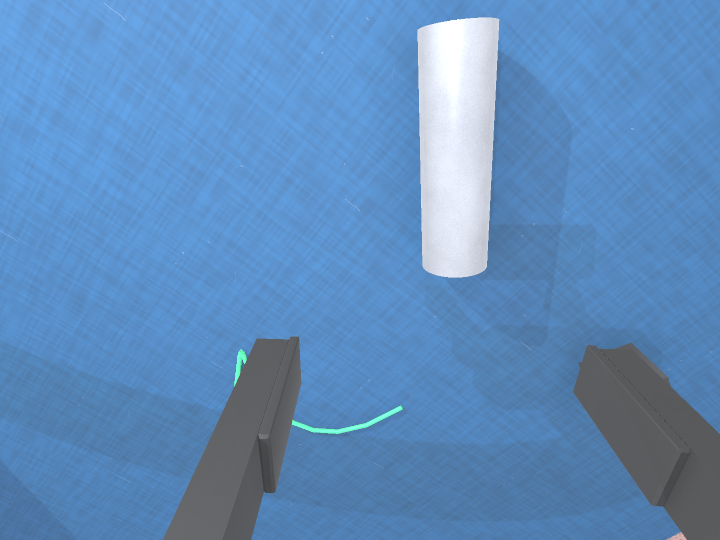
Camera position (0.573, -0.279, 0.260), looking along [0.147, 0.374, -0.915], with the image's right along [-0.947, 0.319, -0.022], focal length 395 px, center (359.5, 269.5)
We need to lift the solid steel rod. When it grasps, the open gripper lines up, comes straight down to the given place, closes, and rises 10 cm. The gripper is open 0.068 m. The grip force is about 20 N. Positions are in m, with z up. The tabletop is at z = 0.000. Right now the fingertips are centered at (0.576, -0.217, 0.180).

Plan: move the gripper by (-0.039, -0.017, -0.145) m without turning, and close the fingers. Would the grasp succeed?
No.
